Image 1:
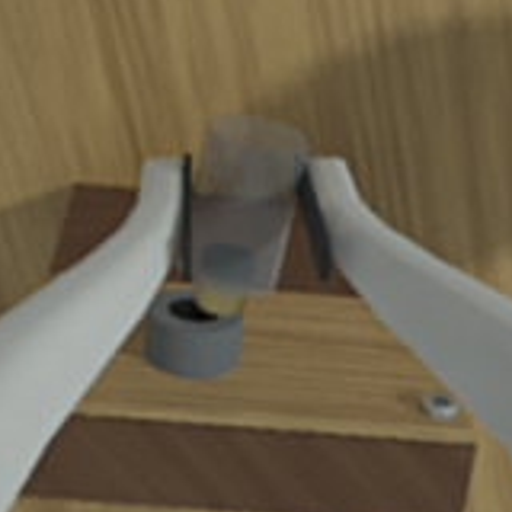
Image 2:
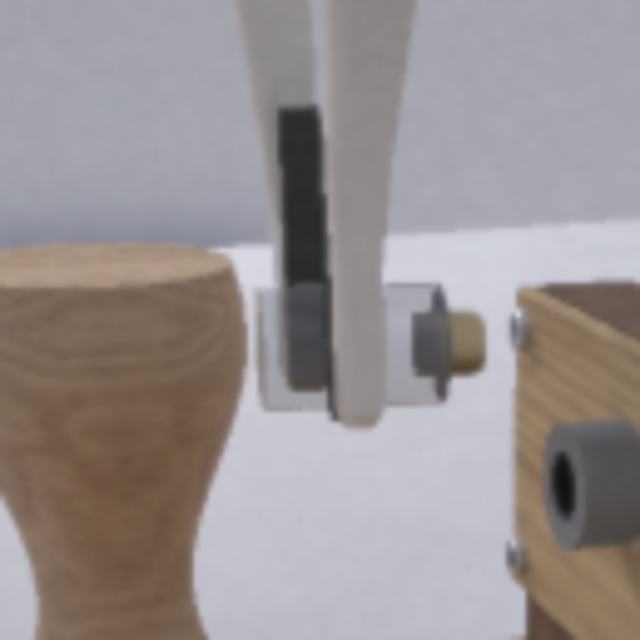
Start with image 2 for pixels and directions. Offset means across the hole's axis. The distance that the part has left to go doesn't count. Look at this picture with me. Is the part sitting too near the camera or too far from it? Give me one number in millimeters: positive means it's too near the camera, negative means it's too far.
+2 mm

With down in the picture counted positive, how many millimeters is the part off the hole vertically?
-19 mm

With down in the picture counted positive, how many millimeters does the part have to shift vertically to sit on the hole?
19 mm

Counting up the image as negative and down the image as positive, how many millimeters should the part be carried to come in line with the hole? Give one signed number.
+19 mm

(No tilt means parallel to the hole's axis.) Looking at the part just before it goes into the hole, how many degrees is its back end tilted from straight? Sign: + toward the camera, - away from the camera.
-5°
